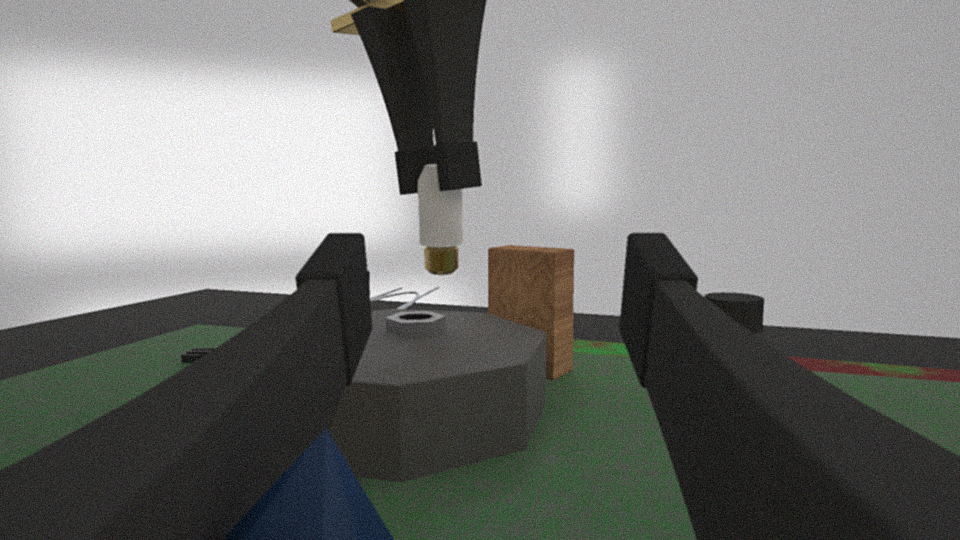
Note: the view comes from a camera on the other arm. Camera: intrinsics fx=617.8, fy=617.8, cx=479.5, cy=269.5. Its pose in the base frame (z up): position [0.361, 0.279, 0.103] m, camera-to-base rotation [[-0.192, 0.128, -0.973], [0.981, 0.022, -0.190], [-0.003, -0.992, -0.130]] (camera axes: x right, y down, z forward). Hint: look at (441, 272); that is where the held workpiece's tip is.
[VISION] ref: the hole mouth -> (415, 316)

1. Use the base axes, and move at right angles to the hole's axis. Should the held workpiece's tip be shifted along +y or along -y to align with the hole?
-y

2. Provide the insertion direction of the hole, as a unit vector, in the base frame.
[0.00, 0.00, -1.00]

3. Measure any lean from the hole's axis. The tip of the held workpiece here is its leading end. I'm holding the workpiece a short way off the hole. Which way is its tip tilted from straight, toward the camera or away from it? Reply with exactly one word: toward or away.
away

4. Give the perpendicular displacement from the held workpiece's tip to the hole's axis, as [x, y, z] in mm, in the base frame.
[-3.9, -14.1, 0.0]

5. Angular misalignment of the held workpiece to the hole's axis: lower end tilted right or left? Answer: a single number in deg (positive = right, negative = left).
0.5

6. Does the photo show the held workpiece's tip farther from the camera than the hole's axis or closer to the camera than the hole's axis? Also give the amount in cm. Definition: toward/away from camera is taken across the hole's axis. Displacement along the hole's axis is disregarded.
Can't tell exactly from this view: probably between 1.30 cm closer and 0.30 cm closer. I'd look again from closer, or from another side.
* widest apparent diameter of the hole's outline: 34 px
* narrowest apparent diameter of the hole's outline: 7 px
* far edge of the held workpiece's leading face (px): (441, 269)
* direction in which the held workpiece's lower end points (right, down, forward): [0.00, 0.97, 0.25]
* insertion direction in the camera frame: [0.00, 0.99, 0.13]
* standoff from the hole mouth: 2.23 cm
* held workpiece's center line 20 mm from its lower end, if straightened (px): (441, 229)
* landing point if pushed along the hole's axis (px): (442, 319)
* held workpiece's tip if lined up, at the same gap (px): (414, 270)
